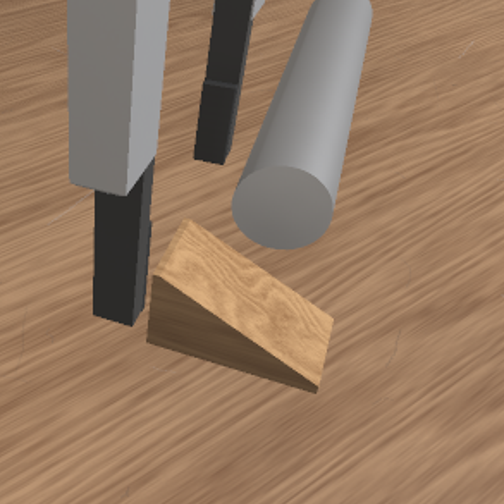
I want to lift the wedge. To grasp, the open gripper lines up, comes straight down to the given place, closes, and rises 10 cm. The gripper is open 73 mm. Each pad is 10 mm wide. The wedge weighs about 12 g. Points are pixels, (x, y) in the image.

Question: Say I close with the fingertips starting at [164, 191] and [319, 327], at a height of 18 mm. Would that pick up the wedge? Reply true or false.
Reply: false
